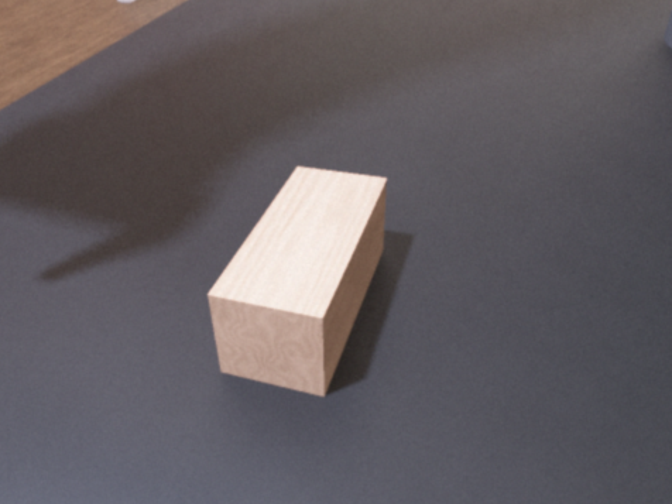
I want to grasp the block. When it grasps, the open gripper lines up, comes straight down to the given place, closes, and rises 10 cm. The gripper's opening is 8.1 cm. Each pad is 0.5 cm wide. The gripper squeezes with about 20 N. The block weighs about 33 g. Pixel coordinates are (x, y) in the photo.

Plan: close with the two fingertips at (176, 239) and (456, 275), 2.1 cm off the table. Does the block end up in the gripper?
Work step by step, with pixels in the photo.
Way in: clear.
The fingers overlap it by 0.7 cm from their tips.
Width at the pads: 2.9 cm
Once gripped, the pads press on it head-on.
Weight: about 33 g
Center of mass: (309, 268), 0.3 cm horizontally from the middle of where it's gripped
The pads can hold that.
Answer: Yes.
